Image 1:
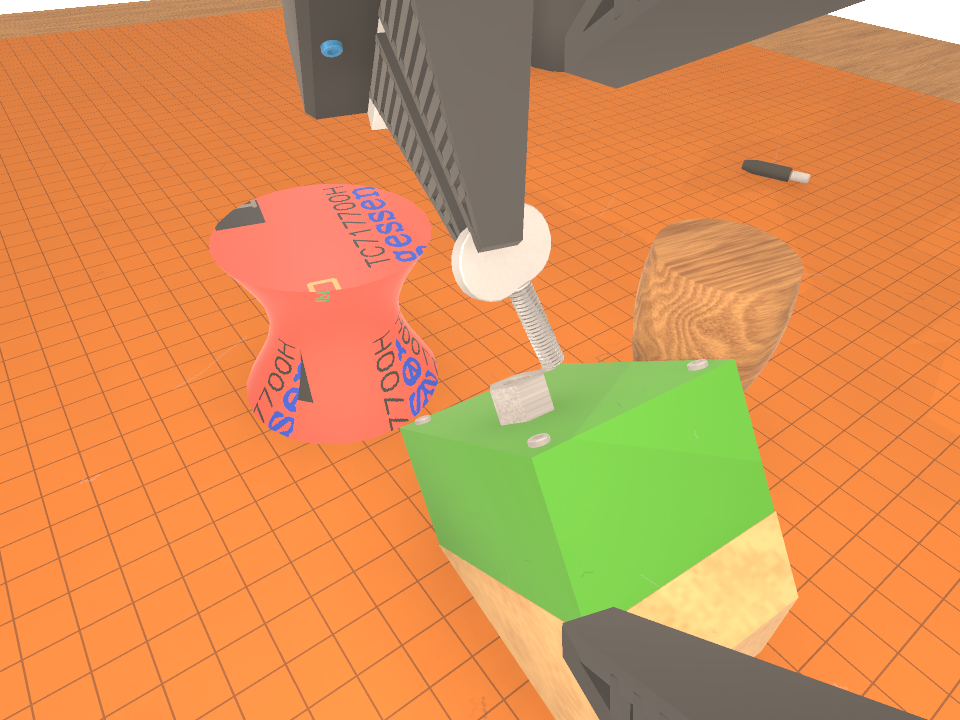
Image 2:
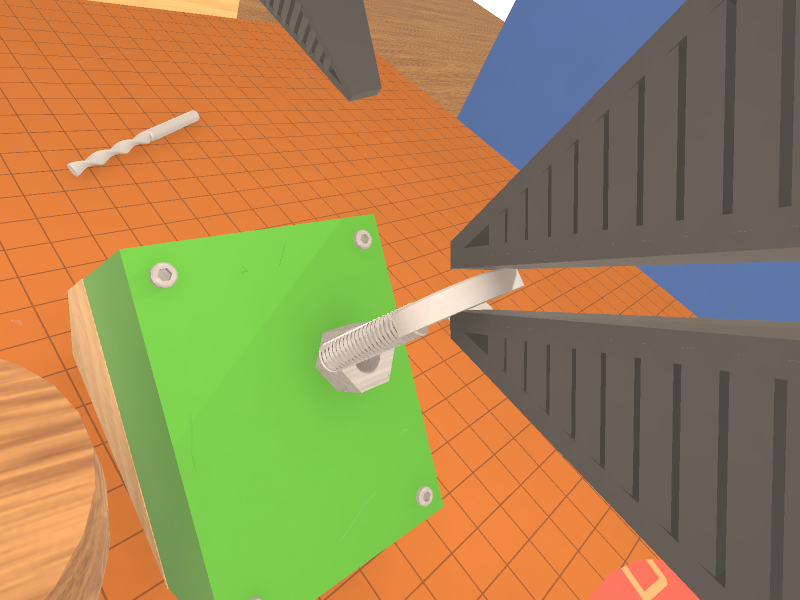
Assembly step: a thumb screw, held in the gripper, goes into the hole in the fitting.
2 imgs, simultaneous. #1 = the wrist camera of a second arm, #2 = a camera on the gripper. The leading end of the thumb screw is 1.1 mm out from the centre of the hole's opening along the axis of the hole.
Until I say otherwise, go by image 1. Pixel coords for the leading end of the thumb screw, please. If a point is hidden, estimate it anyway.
[553, 361]
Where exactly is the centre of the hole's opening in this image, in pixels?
[516, 379]
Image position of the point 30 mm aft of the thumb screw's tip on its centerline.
[502, 249]
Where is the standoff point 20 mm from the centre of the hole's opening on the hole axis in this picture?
[490, 297]
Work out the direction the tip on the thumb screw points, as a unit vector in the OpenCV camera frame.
[0.41, 0.80, 0.44]
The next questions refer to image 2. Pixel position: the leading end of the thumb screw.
[330, 357]
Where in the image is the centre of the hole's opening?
[368, 356]
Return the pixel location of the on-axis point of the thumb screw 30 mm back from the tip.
[462, 298]
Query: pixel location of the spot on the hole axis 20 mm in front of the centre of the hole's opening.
[438, 354]
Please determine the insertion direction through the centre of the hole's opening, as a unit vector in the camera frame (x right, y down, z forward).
[-0.63, 0.10, 0.77]
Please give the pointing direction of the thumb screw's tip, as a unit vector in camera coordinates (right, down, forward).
[-0.74, 0.37, 0.56]
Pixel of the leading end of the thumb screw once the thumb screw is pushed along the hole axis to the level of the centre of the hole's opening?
[326, 357]
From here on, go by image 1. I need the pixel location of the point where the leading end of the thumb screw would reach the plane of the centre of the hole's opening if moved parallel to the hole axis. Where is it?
[554, 366]
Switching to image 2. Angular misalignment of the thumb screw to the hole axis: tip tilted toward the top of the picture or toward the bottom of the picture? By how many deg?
down, 16.3 degrees
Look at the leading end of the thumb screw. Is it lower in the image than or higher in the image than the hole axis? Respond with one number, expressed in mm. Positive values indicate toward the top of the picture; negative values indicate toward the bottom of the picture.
0
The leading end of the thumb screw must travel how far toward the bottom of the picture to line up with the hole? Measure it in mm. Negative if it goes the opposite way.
0
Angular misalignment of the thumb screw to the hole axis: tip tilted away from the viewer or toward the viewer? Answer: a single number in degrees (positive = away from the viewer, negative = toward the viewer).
-12.2
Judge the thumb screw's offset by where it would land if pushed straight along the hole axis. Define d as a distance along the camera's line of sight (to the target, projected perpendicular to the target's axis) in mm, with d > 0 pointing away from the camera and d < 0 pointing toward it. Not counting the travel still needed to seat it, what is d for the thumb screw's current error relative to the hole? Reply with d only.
-10
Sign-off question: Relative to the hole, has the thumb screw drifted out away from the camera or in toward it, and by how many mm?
In toward the camera, 10 mm
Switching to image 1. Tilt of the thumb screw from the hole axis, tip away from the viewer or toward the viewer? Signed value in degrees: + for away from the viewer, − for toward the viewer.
19.0
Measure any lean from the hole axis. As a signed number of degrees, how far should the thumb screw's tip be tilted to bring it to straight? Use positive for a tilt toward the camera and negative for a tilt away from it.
+19.0°
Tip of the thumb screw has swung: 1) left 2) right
2
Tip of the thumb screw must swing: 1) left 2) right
1
